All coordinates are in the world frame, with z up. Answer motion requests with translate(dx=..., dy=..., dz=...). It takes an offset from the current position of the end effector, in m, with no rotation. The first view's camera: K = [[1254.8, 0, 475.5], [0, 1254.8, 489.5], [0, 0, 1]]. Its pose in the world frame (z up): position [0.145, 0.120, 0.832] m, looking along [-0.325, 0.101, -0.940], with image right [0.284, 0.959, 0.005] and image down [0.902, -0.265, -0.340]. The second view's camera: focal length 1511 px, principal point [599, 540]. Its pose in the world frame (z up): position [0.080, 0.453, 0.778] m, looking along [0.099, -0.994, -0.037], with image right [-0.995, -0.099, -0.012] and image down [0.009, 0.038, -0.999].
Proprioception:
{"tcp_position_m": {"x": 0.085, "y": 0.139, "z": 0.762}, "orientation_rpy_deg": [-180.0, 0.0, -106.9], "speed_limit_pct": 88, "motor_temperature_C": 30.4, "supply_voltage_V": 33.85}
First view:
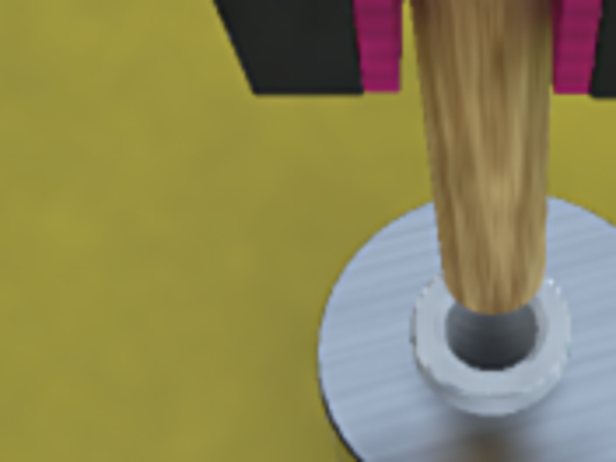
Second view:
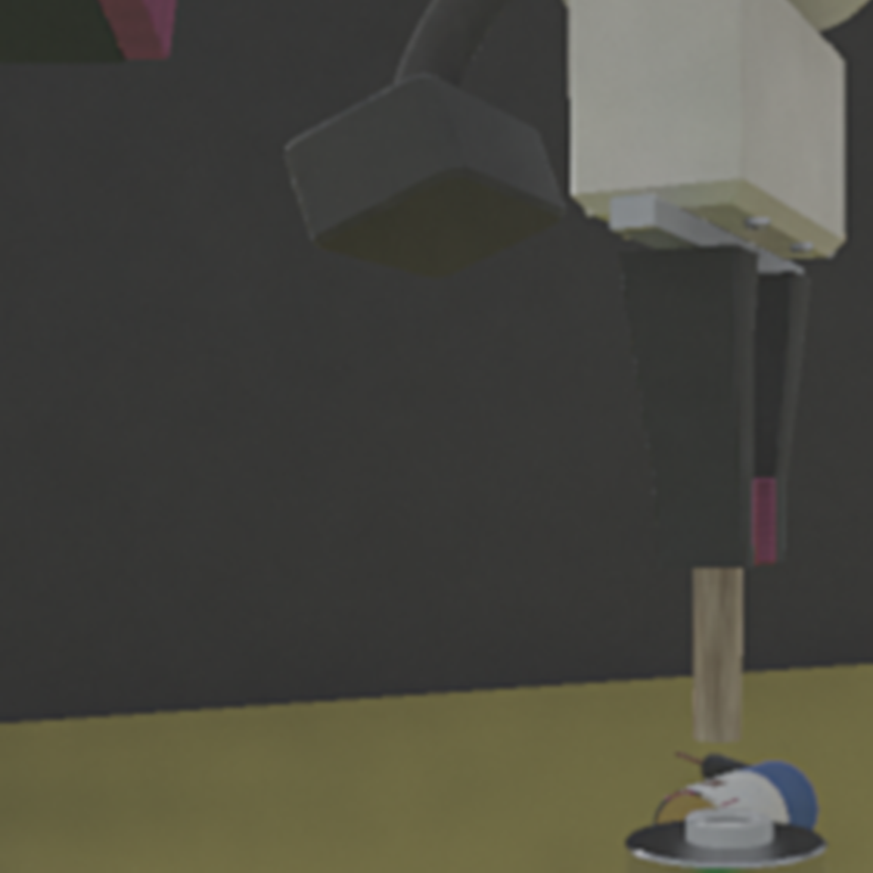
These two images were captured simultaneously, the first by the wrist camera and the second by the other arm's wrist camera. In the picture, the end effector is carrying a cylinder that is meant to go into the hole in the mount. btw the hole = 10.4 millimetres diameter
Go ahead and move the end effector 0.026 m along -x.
translate(dx=-0.026, dy=0.000, dz=0.000)

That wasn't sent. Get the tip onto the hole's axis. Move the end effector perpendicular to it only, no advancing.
translate(dx=-0.002, dy=0.001, dz=0.000)

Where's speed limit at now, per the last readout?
88%
